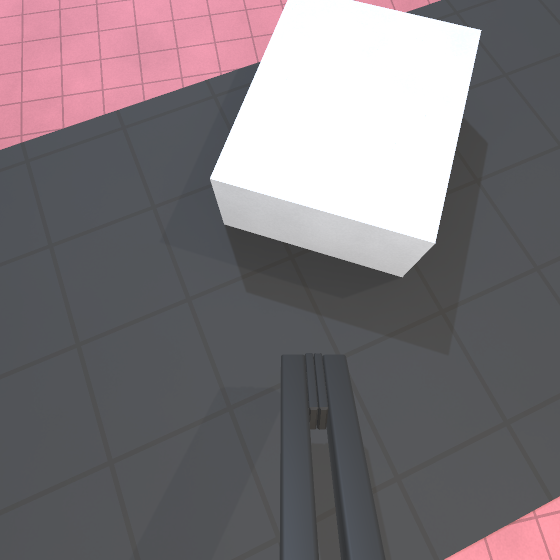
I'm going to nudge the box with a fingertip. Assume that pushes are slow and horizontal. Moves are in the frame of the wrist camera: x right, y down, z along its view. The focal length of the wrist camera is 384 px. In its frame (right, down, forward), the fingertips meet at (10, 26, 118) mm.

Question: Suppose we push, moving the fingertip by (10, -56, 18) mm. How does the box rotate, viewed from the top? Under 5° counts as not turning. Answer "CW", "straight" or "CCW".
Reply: straight
